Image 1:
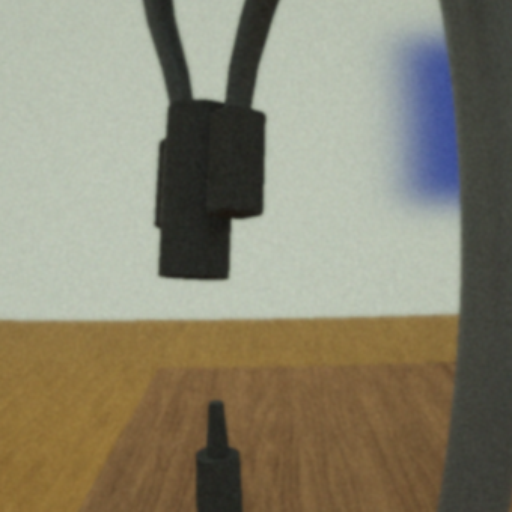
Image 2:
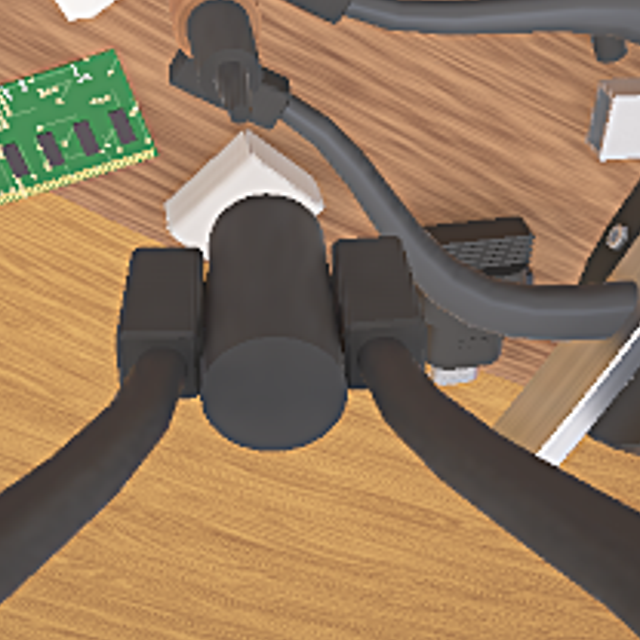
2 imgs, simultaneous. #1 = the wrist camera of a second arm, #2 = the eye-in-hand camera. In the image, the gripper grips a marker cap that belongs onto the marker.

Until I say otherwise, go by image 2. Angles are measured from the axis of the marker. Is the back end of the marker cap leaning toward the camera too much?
Yes
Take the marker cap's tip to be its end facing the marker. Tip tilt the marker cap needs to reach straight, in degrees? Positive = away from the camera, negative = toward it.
-10°
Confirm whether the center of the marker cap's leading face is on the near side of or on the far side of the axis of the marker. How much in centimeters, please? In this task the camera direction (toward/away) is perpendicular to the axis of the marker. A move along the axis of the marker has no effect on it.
0.36 cm to the far side
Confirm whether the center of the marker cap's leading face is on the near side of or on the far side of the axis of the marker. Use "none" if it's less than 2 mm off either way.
far side
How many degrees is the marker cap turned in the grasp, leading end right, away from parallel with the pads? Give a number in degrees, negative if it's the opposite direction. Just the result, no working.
0
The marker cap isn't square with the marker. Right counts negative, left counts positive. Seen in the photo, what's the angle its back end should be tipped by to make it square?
-5°
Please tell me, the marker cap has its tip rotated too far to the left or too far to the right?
Too far to the right.
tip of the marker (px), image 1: [216, 402]
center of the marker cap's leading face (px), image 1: [193, 278]
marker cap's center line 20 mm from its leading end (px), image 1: [198, 169]
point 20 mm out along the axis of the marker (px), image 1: [212, 298]
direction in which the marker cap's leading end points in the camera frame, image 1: [-0.04, 1.00, -0.07]
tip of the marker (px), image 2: [240, 114]
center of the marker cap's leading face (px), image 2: [266, 243]
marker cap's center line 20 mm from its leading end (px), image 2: [270, 332]
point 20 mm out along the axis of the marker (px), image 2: [262, 198]
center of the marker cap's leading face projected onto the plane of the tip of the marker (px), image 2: [239, 139]
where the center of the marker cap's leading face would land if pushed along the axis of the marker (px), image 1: [198, 405]
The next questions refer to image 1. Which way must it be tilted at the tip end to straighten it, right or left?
right
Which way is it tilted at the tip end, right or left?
left
